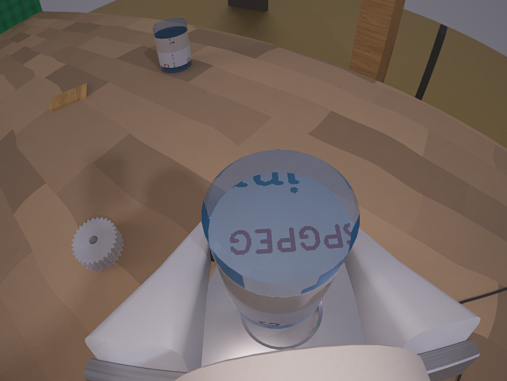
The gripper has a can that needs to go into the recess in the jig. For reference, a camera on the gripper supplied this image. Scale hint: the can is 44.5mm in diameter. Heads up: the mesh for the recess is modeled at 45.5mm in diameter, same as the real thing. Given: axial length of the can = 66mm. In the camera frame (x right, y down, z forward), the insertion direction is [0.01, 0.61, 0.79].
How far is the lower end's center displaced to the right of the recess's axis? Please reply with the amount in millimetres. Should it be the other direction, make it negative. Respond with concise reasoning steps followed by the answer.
Lower end at [276, 283], recess at [281, 309]
Gap along the axis ≈ 40.5 mm
Pushed straight in, it lands at [271, 305]
Its miss has a component of 9.8 px to the left
Scale that way ≈ 1.68 px/mm
Offset = 9.8 / 1.68 = 5.8 mm
Final answer: -5.8
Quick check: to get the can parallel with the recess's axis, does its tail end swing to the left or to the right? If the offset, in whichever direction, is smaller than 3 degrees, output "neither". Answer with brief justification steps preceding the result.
Lower end at [276, 283]
50 mm back along its center line: [279, 231]
If it were straight, that would be at [285, 231]
The difference has a component of 6.1 px to the left
At about 3.14 px/mm, that's 6.1 / 3.14 = 1.9 mm
Its tail end leans asin(1.9 / 50) = 2° that way, so its lower end points to the right
Final answer: neither
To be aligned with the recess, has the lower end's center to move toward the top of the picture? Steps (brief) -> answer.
Lower end at [276, 283], recess at [281, 309]
Gap along the axis ≈ 40.5 mm
Pushed straight in, it lands at [271, 305]
Its miss has a component of 4.1 px toward the top of the picture
Scale that way ≈ 1.6 px/mm
Offset = 4.1 / 1.6 = 2.6 mm
Final answer: no
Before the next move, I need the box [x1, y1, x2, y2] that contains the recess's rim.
[243, 274, 319, 346]
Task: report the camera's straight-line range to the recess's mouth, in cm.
17.6 cm
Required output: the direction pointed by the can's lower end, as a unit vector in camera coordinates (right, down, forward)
[0.05, 0.61, 0.79]
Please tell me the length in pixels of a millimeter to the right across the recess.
1.7
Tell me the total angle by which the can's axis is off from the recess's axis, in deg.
2
